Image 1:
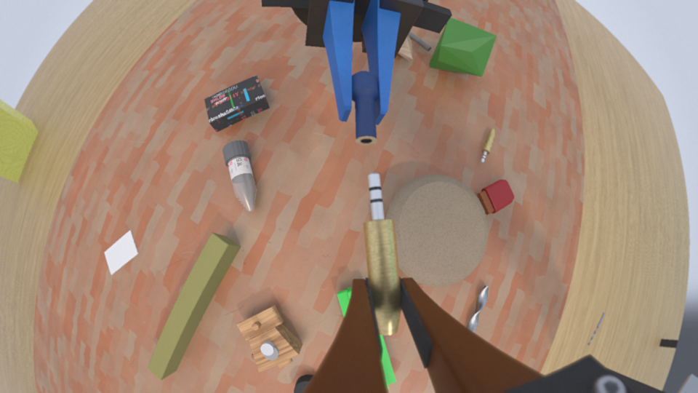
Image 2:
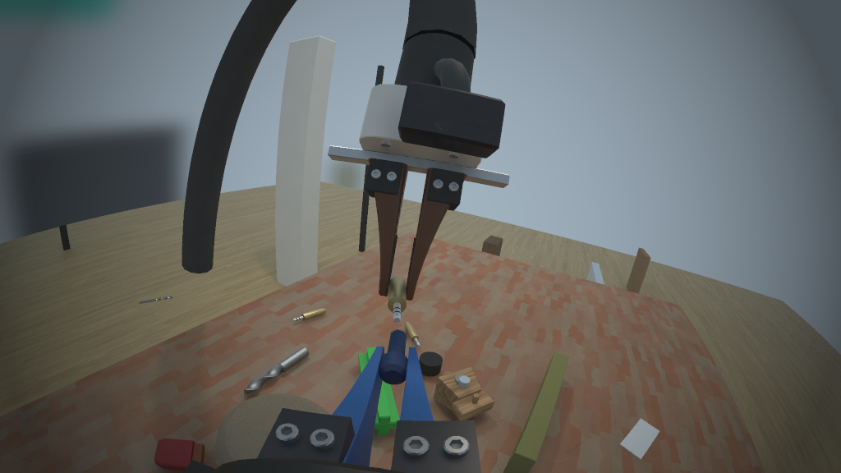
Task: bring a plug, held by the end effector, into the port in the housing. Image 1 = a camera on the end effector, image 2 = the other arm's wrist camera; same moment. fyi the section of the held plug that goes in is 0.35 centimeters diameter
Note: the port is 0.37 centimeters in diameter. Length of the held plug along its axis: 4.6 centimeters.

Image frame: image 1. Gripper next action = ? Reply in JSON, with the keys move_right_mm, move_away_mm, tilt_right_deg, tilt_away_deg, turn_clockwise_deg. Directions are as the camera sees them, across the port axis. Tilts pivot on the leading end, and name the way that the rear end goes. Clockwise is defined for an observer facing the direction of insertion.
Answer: {"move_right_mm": -1.7, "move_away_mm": 0.8, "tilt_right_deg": -4, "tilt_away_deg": -2, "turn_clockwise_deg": 0}
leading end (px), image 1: x=373, y=173
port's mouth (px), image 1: x=366, y=140
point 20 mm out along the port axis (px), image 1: x=368, y=205
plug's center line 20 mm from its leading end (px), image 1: x=380, y=242
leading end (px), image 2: x=396, y=320
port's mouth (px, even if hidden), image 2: x=398, y=336
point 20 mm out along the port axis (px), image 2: x=401, y=312
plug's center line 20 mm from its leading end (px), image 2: x=397, y=299
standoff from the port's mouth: 11 mm
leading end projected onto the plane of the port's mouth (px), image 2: x=394, y=333
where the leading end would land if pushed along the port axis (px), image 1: x=371, y=139
